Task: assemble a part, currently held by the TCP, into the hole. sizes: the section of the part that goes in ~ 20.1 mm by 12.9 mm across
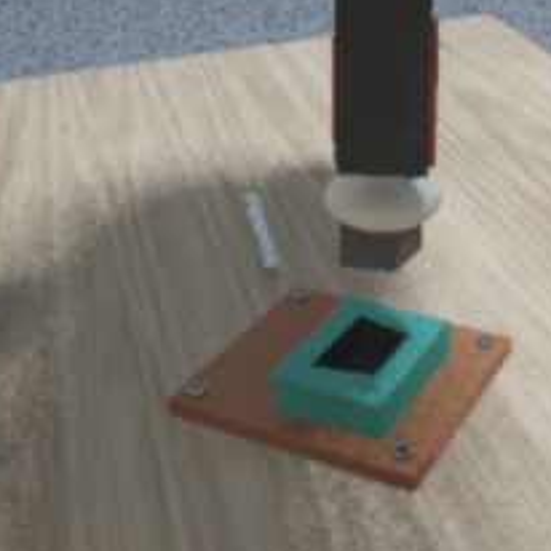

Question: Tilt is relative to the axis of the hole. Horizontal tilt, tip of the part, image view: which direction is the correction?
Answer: Right
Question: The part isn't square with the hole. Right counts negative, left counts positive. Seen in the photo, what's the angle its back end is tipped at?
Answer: -5.1°
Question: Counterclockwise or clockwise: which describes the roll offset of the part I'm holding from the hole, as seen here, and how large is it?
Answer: Counterclockwise, 6.8°.
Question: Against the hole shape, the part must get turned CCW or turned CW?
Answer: CW
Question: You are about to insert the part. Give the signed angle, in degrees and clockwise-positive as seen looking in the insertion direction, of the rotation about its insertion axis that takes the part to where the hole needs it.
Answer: +6.8°
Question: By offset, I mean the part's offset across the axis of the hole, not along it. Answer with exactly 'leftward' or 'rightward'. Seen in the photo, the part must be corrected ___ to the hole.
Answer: leftward
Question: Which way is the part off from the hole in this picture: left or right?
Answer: right
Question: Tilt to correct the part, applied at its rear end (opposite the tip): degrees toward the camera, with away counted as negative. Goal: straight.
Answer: 8.9°
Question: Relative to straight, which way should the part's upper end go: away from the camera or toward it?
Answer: Its upper end should go toward the camera.
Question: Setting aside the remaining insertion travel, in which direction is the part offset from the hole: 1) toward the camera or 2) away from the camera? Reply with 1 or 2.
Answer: 1
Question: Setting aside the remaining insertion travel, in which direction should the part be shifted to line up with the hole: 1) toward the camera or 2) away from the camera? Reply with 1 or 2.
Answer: 2
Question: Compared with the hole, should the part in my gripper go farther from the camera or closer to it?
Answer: It should go farther from the camera.
